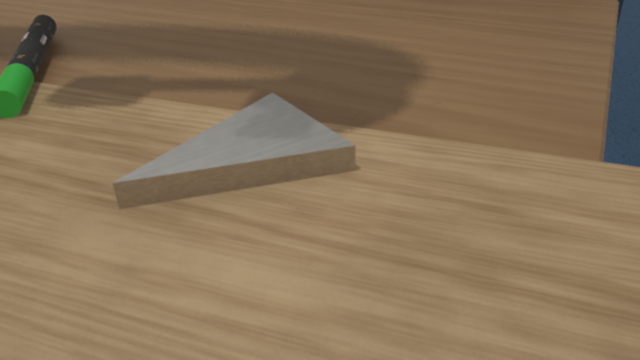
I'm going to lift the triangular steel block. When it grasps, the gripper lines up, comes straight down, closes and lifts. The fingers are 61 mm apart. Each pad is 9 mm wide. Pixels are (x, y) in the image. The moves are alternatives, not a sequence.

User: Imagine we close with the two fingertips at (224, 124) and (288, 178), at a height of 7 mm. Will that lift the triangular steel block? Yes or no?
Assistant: Yes

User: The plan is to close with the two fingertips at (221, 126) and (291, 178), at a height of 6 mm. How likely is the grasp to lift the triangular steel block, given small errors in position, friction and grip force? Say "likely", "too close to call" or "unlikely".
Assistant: likely

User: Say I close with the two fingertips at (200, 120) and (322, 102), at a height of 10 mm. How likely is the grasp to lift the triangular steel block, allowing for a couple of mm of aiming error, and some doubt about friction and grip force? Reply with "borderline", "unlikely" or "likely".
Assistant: unlikely
